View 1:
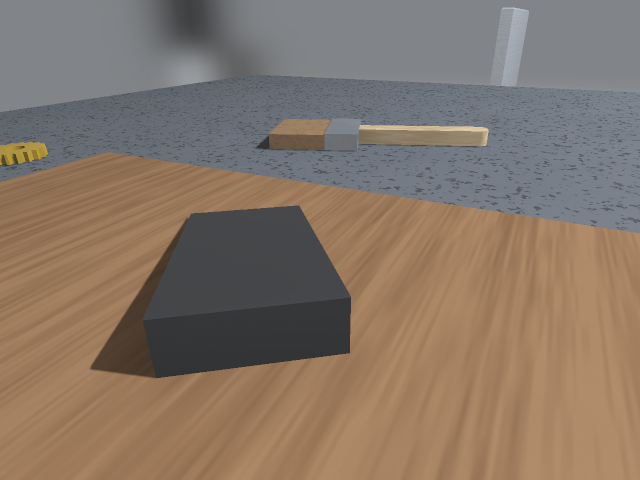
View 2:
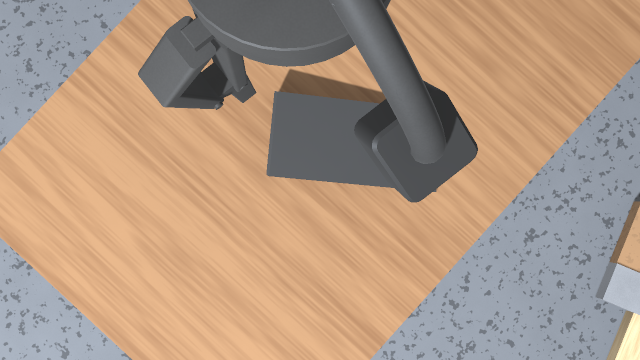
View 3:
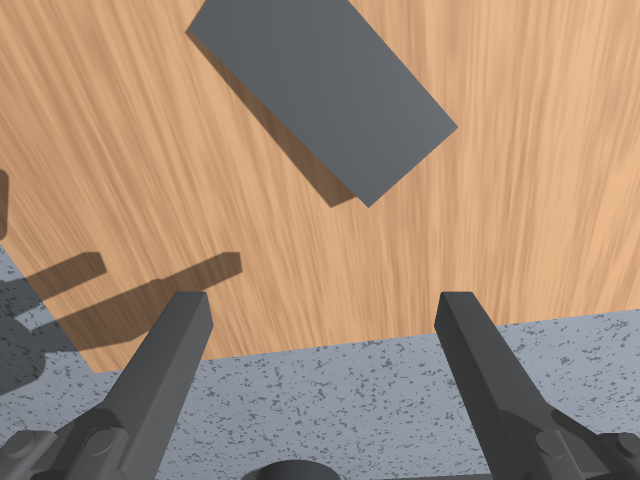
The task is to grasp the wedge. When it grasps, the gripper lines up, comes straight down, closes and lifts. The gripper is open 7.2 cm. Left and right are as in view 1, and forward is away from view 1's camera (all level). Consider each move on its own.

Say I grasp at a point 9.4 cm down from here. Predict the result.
A finger catches its edge, and pushes it aside.

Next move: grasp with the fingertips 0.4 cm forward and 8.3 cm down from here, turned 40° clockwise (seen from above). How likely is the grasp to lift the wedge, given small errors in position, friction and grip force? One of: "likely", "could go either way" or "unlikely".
unlikely
